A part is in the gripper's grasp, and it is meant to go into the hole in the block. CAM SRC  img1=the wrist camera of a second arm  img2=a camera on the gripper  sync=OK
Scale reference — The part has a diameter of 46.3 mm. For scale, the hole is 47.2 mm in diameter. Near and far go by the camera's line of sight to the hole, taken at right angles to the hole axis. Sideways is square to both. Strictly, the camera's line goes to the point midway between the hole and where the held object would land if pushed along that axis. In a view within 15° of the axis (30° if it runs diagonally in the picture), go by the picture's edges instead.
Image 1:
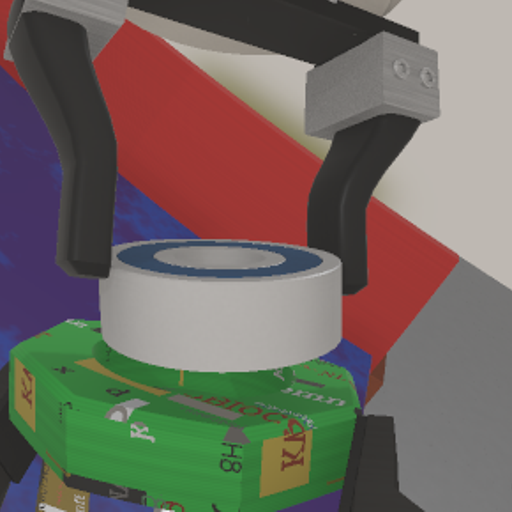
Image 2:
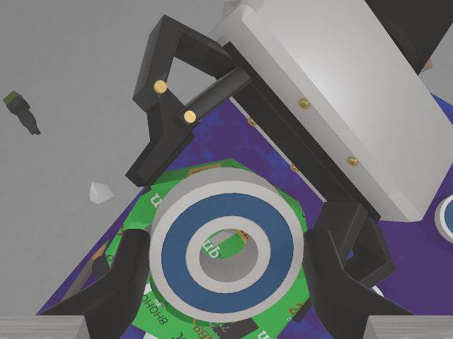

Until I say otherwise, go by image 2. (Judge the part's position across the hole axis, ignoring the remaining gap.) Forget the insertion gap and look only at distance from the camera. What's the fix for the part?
Move it away from the camera.

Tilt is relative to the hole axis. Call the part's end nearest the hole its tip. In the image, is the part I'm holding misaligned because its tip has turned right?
No

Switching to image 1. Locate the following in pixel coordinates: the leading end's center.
[221, 331]

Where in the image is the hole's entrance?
[193, 362]

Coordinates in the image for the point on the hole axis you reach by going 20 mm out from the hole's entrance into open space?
[201, 277]

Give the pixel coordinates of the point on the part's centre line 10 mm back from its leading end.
[220, 280]

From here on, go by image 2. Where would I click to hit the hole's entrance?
[210, 274]

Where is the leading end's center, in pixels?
[222, 234]

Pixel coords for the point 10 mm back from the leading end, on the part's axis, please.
[226, 248]

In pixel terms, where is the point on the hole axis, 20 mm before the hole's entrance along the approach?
[207, 306]

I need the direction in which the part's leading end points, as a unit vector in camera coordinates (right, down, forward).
[-0.14, -0.27, 0.95]

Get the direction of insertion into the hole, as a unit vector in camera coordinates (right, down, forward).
[0.00, -0.27, 0.96]

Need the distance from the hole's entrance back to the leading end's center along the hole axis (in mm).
13.4 mm

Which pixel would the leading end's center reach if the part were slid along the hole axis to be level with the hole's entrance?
[222, 218]

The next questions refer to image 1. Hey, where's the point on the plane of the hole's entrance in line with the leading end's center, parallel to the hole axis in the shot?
[216, 396]
